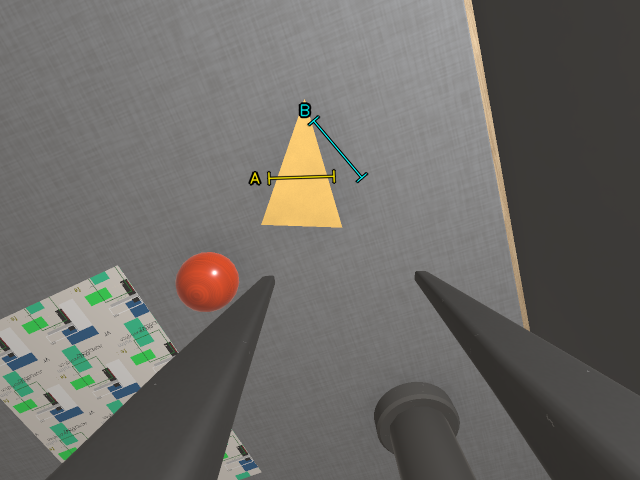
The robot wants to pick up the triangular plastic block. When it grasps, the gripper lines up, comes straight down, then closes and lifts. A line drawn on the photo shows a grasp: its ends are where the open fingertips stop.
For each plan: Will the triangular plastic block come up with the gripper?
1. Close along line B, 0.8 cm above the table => No
